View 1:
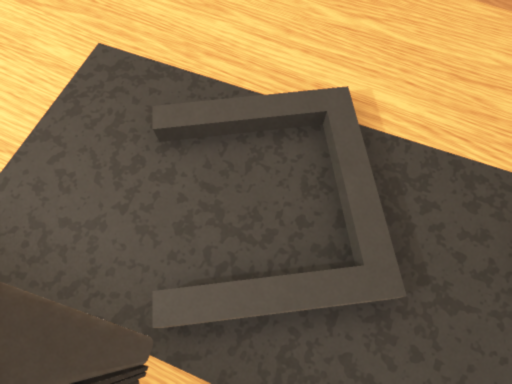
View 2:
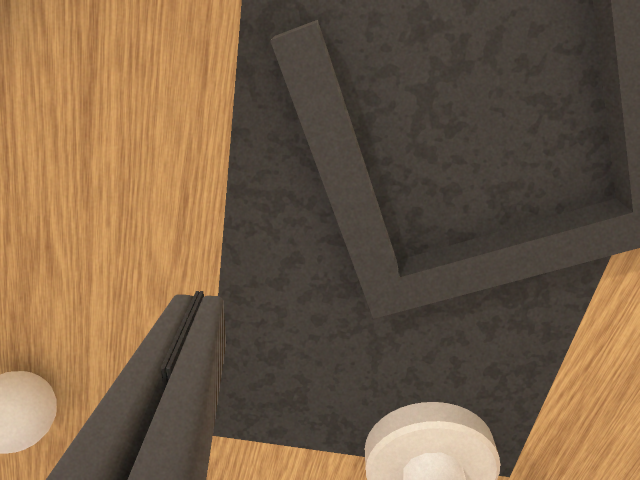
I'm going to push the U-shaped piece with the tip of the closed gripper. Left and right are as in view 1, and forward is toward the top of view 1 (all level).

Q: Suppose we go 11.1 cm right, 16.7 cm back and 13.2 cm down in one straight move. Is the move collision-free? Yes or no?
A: Yes
